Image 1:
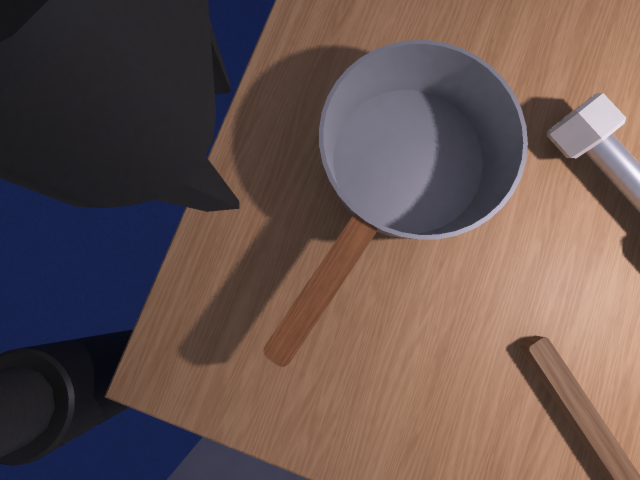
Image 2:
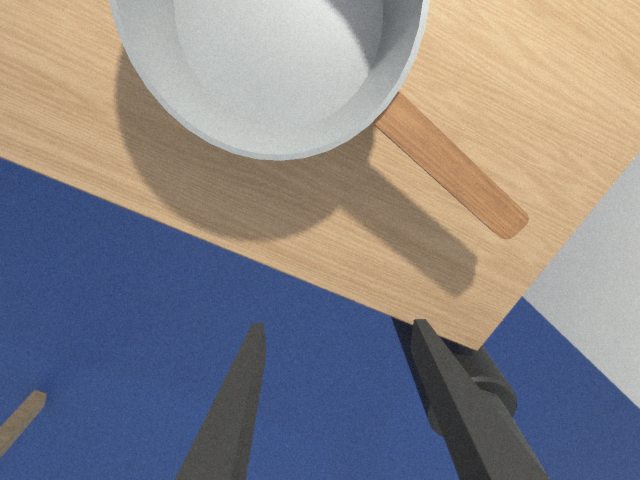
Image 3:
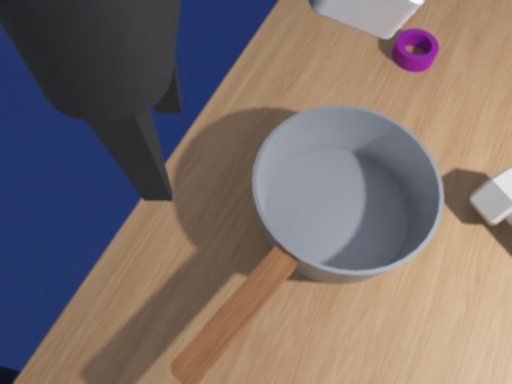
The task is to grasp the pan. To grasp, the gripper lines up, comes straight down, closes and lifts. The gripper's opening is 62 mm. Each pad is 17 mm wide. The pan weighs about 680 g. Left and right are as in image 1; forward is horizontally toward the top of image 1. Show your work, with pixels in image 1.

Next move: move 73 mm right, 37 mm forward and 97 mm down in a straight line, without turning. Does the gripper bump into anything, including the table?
Path of the gripper's tip: (219, 147) to (342, 146)
Height above the table: 150 mm to 53 mm
After 118 mm, a finger hits the pan at (324, 106).
Answer: Yes
